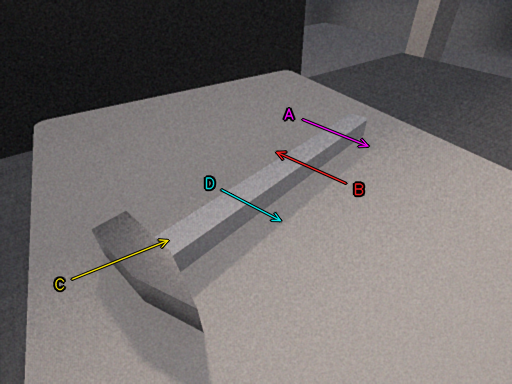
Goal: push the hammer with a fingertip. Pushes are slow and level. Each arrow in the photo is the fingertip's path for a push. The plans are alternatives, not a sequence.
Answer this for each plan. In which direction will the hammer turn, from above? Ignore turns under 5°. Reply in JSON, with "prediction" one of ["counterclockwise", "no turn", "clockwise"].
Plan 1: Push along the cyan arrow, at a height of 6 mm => {"prediction": "clockwise"}
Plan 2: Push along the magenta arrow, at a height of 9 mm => {"prediction": "clockwise"}
